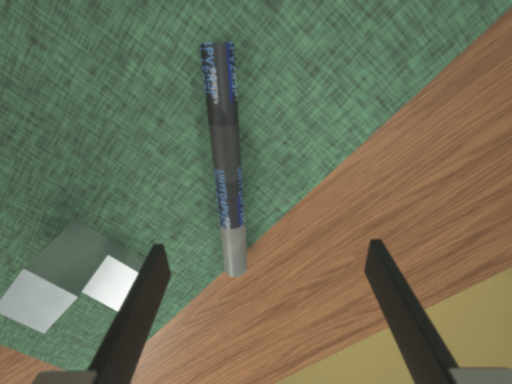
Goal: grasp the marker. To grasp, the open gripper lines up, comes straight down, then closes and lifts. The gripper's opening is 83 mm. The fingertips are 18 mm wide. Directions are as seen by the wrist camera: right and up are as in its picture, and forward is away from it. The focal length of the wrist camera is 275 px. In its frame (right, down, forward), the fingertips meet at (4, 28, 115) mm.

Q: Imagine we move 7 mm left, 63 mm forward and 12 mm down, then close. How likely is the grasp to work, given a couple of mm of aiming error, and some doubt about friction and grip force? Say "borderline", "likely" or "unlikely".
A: unlikely

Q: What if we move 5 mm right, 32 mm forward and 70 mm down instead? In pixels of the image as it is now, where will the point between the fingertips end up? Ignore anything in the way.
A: (273, 373)
